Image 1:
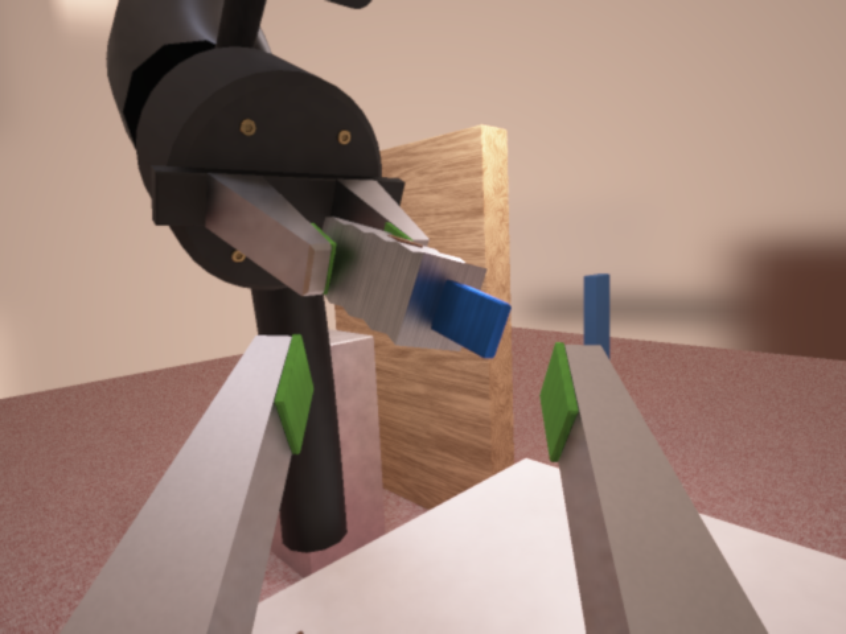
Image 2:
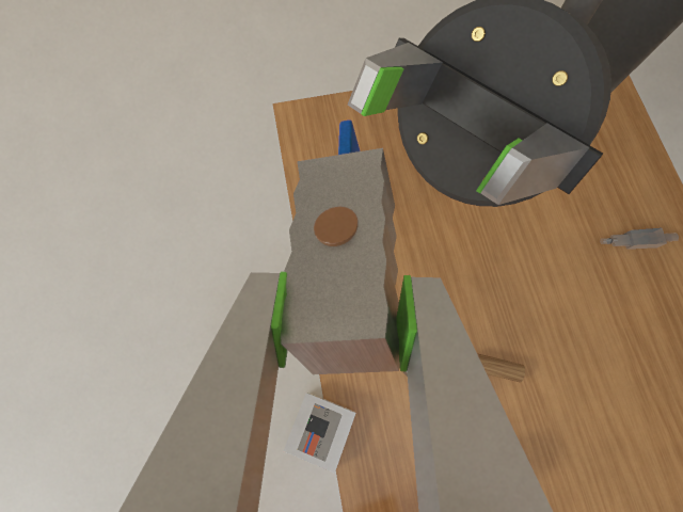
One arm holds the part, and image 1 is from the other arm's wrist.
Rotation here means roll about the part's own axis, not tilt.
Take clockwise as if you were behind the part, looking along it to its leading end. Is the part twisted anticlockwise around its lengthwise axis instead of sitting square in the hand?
Yes
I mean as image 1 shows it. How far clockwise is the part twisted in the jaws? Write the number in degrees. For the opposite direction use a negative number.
14
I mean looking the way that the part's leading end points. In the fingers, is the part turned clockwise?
No
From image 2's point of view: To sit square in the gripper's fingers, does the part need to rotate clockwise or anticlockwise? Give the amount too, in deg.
Clockwise, 14°
